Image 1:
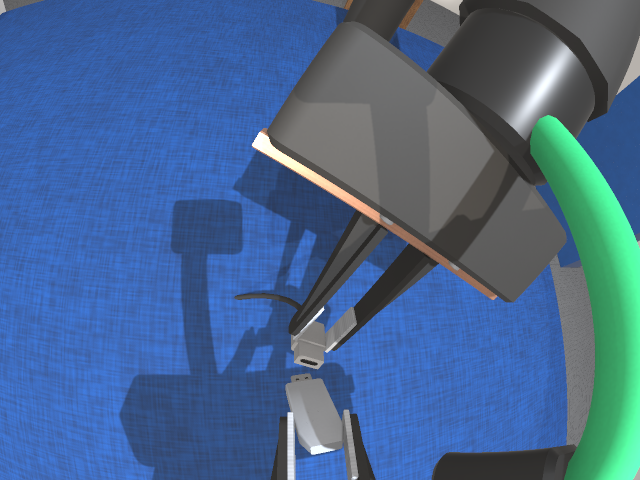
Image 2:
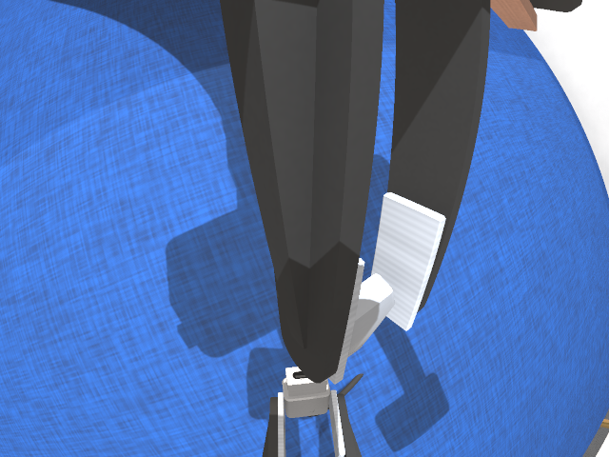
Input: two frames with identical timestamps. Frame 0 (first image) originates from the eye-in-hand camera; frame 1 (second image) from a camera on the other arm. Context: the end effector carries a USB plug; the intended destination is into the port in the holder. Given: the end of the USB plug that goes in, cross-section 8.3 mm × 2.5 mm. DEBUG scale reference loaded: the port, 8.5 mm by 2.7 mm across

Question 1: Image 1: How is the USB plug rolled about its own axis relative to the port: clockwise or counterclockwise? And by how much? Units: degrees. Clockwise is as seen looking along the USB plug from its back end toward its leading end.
27 deg counterclockwise

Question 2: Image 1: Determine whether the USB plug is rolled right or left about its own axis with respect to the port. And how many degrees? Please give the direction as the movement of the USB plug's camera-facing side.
27 deg left

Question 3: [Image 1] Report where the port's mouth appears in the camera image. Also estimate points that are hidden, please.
(309, 362)

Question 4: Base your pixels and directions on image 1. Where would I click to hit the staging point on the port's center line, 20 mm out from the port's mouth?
(310, 399)

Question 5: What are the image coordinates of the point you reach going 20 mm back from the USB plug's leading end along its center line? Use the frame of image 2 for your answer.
(341, 338)

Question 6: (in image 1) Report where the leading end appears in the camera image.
(300, 376)

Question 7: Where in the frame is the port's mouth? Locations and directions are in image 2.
(306, 374)

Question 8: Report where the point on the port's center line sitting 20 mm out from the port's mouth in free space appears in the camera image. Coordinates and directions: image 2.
(307, 334)

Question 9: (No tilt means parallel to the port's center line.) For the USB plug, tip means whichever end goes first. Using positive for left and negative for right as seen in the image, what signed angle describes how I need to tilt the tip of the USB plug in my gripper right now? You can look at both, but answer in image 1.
-11°

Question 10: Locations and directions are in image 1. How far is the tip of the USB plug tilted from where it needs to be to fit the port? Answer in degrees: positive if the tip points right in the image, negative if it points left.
-11°

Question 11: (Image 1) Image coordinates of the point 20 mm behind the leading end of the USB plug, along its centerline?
(311, 407)

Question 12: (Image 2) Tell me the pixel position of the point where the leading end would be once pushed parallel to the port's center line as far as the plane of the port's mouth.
(327, 380)

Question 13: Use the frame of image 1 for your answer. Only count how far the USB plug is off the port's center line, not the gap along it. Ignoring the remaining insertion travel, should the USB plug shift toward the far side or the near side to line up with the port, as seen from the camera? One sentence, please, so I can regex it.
It should shift toward the far side.

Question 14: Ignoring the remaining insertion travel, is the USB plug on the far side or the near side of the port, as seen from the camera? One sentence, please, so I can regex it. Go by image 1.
It is on the near side.

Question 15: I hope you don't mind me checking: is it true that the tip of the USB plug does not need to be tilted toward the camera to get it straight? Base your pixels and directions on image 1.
No

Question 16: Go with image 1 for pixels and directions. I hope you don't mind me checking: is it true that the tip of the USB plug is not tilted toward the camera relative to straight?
Yes

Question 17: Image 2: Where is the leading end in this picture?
(330, 359)

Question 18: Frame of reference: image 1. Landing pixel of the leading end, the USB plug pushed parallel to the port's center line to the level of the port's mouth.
(300, 354)

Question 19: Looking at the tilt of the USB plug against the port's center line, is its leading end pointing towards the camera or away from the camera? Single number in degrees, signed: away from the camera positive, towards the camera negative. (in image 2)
22

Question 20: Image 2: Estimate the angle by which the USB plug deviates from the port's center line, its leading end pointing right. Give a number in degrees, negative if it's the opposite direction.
-4

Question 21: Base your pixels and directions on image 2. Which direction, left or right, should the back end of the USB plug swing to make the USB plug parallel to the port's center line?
Left

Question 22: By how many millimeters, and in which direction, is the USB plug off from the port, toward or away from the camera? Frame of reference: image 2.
1.9 mm toward the camera
